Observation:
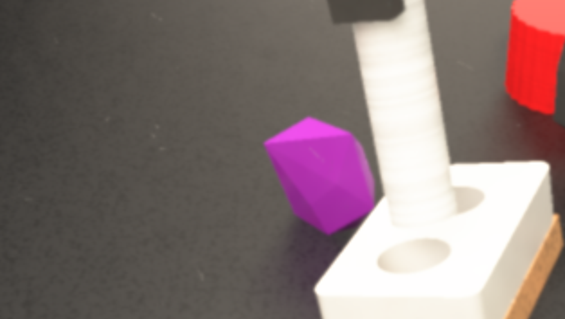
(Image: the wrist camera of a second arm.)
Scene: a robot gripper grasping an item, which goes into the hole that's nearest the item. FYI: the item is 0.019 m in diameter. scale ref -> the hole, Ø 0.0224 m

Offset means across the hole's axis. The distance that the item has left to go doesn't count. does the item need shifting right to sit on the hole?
no

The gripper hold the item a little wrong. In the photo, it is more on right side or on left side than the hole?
Right side

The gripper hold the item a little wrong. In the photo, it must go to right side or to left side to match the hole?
Left side

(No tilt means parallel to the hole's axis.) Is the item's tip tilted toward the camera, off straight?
Yes.

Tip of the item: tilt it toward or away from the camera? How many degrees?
Away, 8°

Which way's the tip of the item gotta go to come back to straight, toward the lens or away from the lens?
Away
